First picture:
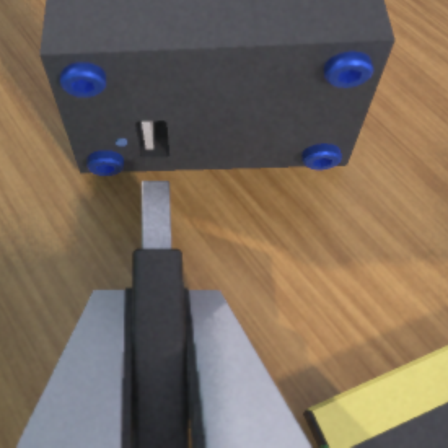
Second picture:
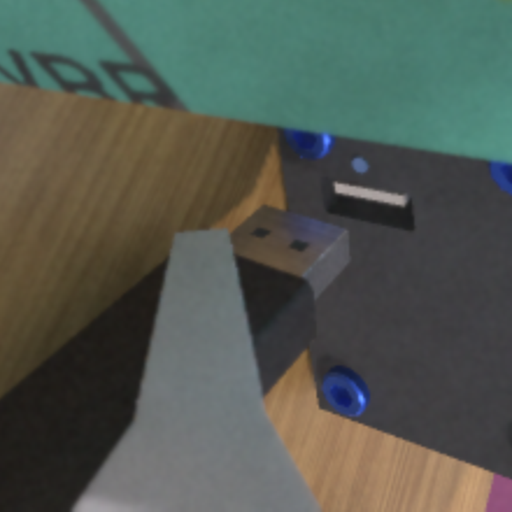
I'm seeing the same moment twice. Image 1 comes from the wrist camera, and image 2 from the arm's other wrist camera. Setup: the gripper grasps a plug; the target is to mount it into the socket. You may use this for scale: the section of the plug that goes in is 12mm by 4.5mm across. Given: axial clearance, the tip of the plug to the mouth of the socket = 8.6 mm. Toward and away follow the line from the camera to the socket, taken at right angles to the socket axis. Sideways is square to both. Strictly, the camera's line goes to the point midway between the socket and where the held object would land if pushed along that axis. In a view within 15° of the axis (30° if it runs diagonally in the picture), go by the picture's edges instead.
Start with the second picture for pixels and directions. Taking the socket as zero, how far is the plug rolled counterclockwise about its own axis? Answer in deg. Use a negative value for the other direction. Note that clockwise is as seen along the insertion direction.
-4.6
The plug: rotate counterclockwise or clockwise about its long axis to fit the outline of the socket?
counterclockwise
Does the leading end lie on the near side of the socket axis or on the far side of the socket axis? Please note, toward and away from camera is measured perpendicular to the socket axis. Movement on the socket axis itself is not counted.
far side
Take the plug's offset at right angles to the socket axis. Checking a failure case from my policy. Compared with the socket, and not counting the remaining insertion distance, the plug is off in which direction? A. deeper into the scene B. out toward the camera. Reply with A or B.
A
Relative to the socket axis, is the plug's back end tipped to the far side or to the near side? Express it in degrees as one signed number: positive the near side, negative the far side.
-0.3
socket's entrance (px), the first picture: (153, 140)
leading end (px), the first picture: (155, 195)
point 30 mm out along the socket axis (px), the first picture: (154, 322)
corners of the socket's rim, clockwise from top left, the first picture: (134, 121), (166, 120), (170, 156), (140, 157)
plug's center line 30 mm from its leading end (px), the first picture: (158, 391)
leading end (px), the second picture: (305, 231)
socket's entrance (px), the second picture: (366, 203)
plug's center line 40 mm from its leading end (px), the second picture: (78, 454)
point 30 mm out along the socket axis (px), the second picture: (229, 342)
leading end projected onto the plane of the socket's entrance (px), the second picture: (340, 198)
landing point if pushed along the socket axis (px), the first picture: (154, 150)
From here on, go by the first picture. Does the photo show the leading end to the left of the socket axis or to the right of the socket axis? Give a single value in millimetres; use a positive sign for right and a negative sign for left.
0.3
